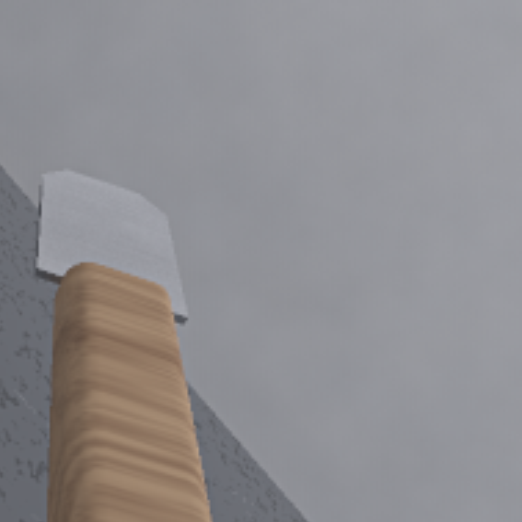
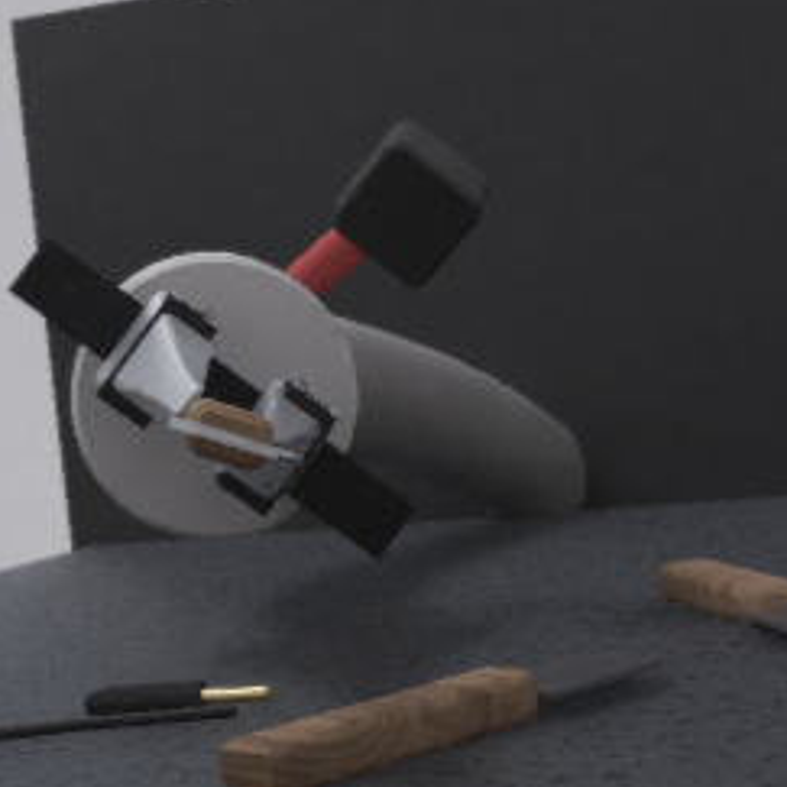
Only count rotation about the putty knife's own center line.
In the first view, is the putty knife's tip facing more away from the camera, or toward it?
away
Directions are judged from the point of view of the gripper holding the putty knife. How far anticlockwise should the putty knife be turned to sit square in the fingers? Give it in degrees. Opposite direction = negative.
19
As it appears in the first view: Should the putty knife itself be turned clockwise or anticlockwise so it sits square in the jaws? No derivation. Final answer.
anticlockwise
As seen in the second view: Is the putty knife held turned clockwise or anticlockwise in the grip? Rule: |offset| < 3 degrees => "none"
anticlockwise
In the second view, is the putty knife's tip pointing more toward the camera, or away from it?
toward
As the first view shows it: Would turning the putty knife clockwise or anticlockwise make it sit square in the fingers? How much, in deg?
anticlockwise, 19 degrees
